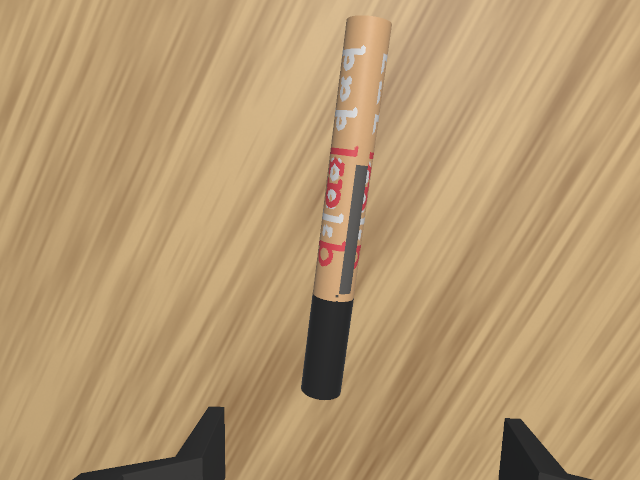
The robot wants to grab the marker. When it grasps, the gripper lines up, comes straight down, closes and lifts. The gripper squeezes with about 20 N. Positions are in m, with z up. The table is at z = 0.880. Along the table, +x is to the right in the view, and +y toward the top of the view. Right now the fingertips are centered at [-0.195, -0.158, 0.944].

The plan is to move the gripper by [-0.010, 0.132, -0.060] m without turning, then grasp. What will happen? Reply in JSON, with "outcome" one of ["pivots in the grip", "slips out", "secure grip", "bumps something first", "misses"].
{"outcome": "secure grip"}

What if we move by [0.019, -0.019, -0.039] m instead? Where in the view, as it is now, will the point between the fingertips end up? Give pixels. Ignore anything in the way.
[407, 431]
